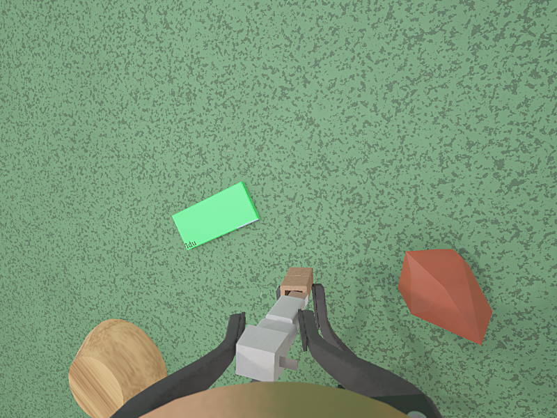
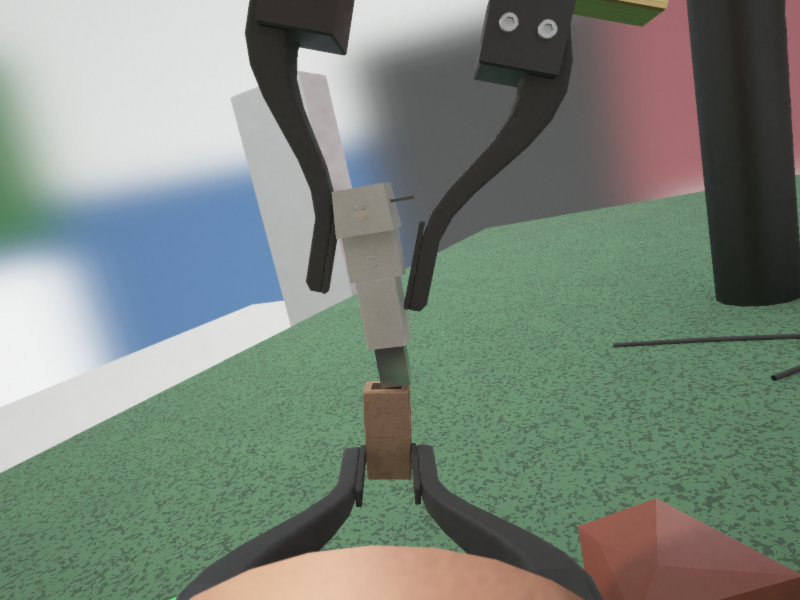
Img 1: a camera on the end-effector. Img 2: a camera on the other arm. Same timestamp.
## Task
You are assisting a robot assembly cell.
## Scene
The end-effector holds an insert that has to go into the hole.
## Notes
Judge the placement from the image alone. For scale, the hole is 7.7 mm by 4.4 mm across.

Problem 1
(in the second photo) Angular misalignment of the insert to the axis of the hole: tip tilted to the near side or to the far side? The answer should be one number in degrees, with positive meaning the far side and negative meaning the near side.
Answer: -1
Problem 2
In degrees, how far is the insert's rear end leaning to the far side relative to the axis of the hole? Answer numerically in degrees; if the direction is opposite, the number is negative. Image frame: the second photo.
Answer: +1
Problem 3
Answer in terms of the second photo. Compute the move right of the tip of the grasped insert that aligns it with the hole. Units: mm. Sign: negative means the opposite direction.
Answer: -2.6
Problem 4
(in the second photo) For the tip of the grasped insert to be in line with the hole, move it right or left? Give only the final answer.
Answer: left
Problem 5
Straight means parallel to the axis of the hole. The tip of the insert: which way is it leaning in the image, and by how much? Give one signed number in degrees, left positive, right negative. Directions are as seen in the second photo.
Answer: -8°
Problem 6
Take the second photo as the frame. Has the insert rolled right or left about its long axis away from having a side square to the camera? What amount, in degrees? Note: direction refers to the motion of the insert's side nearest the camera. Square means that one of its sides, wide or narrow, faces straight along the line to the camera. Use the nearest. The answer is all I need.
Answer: 13° left
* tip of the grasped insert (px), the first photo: [299, 296]
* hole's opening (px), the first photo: [293, 295]
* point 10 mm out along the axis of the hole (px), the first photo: [289, 305]
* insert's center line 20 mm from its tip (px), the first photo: [285, 318]
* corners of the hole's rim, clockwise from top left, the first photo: [284, 290], [302, 290], [302, 300], [285, 299]
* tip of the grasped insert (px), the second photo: [397, 383]
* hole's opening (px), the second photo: [386, 386]
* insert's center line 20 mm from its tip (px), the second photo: [383, 307]
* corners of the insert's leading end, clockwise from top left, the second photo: [384, 382], [412, 379], [410, 385], [381, 388]
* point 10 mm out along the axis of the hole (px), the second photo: [385, 348]
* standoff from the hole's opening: 0.6 mm
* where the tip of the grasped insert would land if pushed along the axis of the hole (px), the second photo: [397, 386]
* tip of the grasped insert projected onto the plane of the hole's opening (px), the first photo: [299, 295]
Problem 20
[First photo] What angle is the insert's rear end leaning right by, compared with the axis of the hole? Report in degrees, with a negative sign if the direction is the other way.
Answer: -7
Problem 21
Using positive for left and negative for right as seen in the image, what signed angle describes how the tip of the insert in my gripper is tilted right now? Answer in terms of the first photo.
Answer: -7°
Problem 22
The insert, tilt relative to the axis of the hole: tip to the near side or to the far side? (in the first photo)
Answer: near side
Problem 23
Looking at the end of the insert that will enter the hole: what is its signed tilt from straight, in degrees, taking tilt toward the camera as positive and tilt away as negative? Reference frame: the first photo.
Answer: 3°
